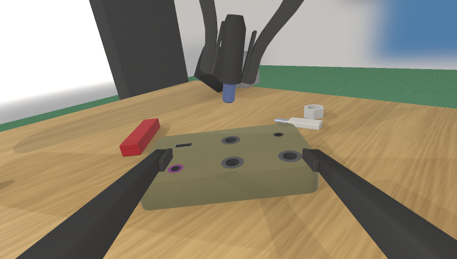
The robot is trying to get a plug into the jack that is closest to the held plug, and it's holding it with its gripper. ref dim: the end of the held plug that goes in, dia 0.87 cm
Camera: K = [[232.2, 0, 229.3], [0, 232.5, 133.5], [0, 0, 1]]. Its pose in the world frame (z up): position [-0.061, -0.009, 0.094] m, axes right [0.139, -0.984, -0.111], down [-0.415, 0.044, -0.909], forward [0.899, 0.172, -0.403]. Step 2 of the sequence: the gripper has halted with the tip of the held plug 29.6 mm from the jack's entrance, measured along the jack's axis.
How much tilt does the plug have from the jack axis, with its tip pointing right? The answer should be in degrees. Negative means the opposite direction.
-11
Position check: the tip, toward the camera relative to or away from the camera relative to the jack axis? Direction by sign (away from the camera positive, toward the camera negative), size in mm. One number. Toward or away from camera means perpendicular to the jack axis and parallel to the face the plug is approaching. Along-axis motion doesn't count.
0
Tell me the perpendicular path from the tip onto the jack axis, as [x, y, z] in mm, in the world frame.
[0.1, 1.4, 0.0]
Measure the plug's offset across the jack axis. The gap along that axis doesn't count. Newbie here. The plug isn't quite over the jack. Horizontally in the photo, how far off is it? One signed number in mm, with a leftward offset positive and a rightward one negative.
-1 mm
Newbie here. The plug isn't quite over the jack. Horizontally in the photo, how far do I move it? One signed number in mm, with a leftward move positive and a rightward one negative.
+1 mm
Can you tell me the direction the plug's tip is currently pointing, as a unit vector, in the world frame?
[-0.03, 0.19, -0.98]
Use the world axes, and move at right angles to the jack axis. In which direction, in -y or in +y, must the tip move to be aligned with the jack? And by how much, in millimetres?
+y, 1 mm
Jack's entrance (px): (230, 140)
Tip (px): (228, 101)
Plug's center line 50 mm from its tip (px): (234, 22)
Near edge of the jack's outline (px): (231, 142)
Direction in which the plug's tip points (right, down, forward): [-0.08, 0.91, 0.40]
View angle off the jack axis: 65°
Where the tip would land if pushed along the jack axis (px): (232, 139)
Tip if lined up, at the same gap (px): (226, 102)
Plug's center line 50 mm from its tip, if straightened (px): (219, 23)
